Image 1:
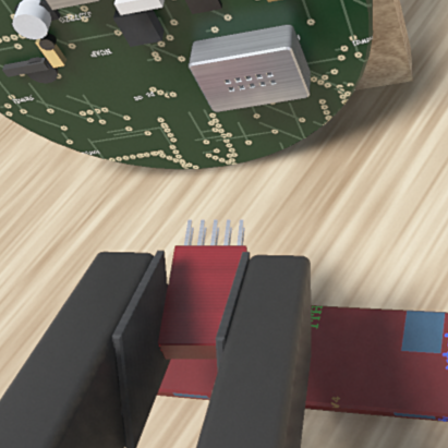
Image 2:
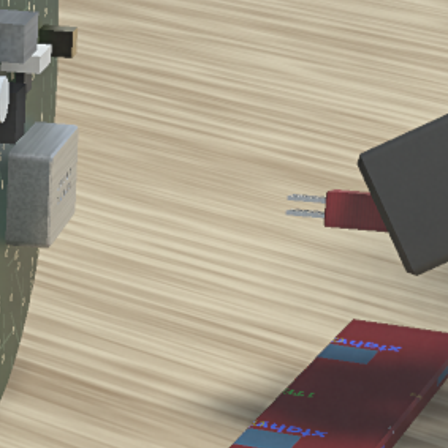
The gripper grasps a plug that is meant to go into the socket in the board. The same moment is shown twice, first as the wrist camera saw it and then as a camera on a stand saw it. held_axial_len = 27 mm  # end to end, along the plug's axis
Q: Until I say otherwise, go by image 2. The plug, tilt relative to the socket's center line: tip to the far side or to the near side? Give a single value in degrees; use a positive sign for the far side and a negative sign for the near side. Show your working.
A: If it were straight, the plug would be seen about 85° from end-on
It's seen about 85° from end-on
Its rear end leans 85 - 85 = 0°
Answer: 0

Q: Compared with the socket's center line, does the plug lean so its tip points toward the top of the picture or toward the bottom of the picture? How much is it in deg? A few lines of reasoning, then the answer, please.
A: Tip at [289, 204]
10 mm back along its center line: [348, 209]
If it were straight, that would be at [348, 209]
The difference has a component of 0.0 px toward the bottom of the picture
At about 5.86 px/mm, that's 0.0 / 5.86 = 0.0 mm
Its rear end leans asin(0.0 / 10) = 0° that way
Answer: 0°

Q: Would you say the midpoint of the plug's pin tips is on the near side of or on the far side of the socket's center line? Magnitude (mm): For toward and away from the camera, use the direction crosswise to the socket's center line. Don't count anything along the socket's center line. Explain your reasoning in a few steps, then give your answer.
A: Image 2: tip at [289, 204], socket at [64, 186]
Image 1: tip at [216, 224], socket at [250, 81]
Let g be the gap along the axis, d the offset away from image 2's camera, and s the offset downward in image 2
s ≈ -0.2 mm
In image 2 it looks 38.6 mm out along the axis: 0.98 g + 0.17 d = 38.6
In image 1 it looks -3.3 mm across the axis (right is positive): 0.99 d + 0.14 s = -3.3
Solving: g = 40.0 mm, d = -3.3 mm
Answer: Near side, 3.3 mm

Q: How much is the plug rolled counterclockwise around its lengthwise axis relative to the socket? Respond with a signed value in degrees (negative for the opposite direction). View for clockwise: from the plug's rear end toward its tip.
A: -13

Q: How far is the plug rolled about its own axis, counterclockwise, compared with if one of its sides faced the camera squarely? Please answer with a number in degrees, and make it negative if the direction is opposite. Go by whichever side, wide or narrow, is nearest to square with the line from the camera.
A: +2

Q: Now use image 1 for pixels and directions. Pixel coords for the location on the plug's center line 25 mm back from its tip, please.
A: [201, 341]

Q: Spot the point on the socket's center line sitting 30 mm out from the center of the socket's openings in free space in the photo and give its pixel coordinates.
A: [238, 185]

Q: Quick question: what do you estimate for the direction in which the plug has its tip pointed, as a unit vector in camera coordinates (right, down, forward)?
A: [0.00, -0.77, 0.63]

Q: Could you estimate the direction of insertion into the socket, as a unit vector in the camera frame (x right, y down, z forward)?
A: [0.00, -0.77, 0.63]

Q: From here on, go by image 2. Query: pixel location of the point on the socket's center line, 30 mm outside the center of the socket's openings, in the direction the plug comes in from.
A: [235, 200]

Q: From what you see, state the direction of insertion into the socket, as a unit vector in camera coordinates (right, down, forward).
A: [-0.98, -0.08, 0.16]

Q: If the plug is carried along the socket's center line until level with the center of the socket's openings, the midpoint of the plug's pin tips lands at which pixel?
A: [61, 184]

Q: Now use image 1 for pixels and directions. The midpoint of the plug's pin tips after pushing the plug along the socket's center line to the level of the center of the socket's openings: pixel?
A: [235, 81]
